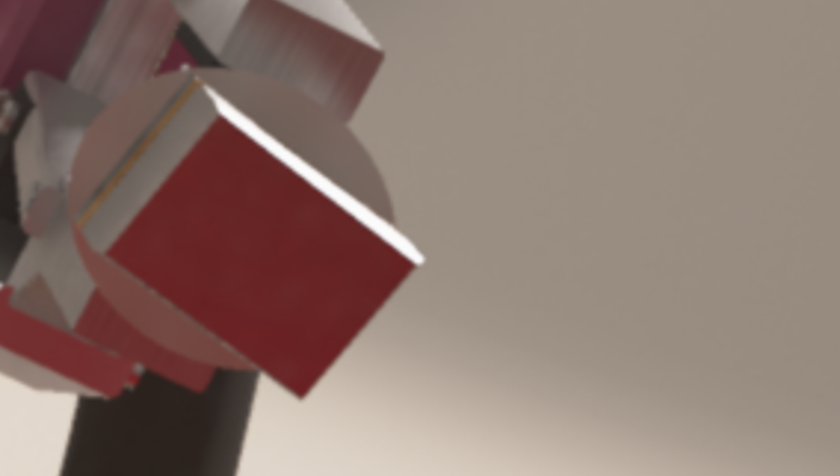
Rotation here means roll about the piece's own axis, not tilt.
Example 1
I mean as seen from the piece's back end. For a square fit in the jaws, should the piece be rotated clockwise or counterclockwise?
Clockwise
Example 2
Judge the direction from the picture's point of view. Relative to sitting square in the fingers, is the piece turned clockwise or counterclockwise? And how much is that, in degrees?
Clockwise, 12°
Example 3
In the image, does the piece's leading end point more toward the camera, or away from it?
Toward
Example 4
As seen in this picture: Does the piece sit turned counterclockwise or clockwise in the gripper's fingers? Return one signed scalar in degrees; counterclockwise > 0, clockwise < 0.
-12
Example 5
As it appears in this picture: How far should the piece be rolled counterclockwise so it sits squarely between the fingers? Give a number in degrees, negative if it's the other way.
12
